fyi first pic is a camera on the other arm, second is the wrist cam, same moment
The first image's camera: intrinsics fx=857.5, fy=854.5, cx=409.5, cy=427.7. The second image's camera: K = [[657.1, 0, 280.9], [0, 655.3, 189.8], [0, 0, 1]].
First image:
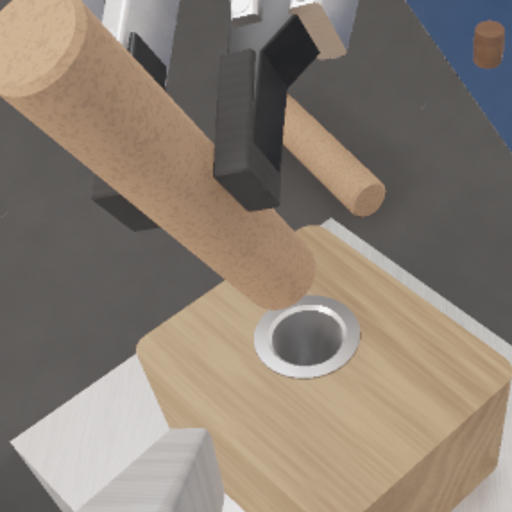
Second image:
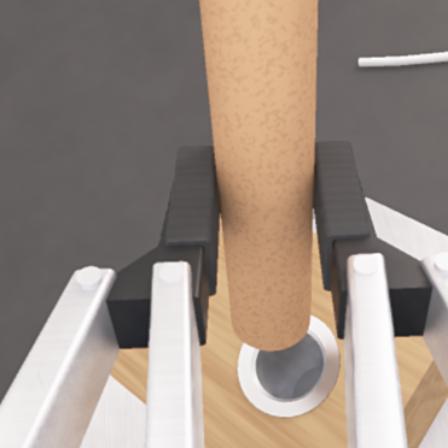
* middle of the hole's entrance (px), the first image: x=307, y=334
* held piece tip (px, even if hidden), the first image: x=281, y=275
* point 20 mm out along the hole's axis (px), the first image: x=300, y=293
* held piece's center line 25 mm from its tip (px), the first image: x=240, y=236
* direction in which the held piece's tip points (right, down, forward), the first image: [0.29, 0.24, 0.92]
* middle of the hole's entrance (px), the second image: x=287, y=362
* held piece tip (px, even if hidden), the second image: x=271, y=321
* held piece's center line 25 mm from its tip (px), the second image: x=268, y=260
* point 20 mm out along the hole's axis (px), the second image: x=269, y=344
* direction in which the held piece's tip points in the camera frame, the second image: [0.01, 0.77, 0.64]
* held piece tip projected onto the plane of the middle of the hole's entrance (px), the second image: x=298, y=351
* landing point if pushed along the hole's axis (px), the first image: x=294, y=341
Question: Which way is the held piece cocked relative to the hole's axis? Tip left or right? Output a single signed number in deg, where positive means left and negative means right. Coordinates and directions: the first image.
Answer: -20
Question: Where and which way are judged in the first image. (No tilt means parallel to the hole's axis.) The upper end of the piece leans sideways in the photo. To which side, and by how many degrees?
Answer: Left, 20°
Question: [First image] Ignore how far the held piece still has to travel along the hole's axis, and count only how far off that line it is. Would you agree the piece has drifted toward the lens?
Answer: Yes
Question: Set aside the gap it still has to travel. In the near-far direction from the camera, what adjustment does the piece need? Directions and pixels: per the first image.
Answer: Move it farther from the camera.
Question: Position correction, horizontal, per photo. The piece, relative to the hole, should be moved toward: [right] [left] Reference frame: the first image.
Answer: Right
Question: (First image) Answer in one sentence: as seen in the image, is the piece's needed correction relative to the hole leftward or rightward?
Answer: Its needed correction is rightward.
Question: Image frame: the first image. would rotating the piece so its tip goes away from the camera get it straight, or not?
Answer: no
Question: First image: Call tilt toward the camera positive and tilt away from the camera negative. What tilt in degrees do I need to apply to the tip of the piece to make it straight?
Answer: +14°
